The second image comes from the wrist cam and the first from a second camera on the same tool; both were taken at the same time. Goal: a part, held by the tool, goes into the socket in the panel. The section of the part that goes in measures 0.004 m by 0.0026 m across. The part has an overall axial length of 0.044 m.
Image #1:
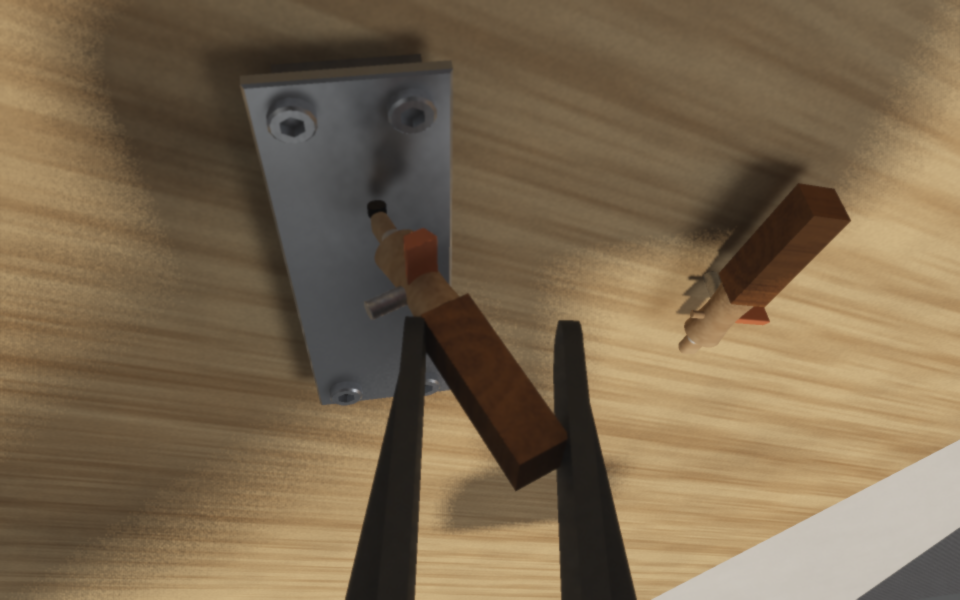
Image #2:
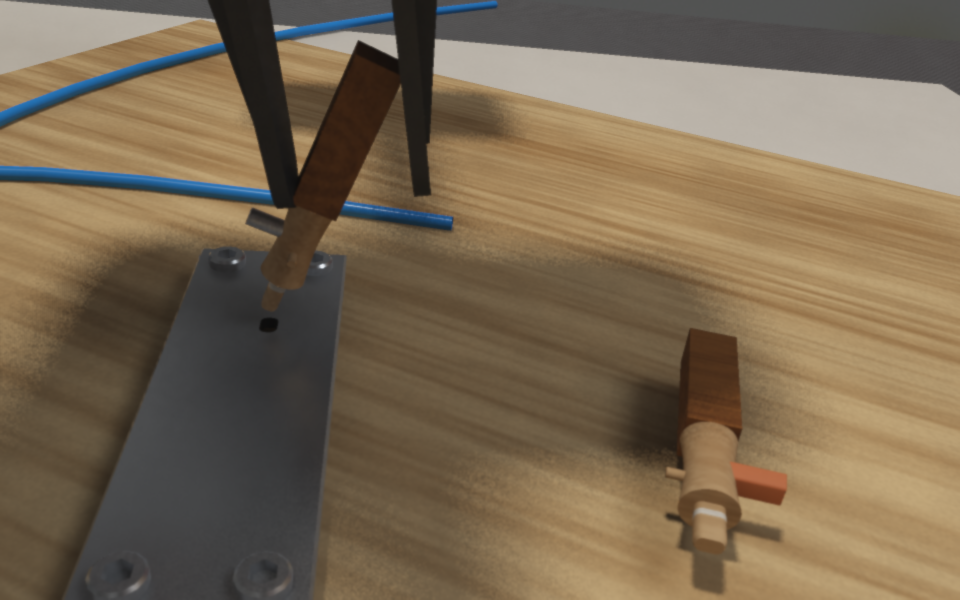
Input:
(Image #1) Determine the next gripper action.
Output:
Swing the part's rear end 22° to the left, pivoting on its tip. Move the part 1 mm further from the camera. Then push it straight in.
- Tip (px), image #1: [377, 220]
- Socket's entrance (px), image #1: [377, 209]
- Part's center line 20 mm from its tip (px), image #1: [444, 320]
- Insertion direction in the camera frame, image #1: [-0.15, -0.81, 0.57]
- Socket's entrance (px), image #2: [268, 324]
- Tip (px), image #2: [268, 304]
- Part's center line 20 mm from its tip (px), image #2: [315, 201]
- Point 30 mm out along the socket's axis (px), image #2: [262, 150]
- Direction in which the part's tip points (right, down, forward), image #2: [-0.46, 0.78, 0.43]
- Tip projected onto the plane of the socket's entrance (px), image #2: [269, 321]
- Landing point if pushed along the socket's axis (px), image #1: [376, 204]
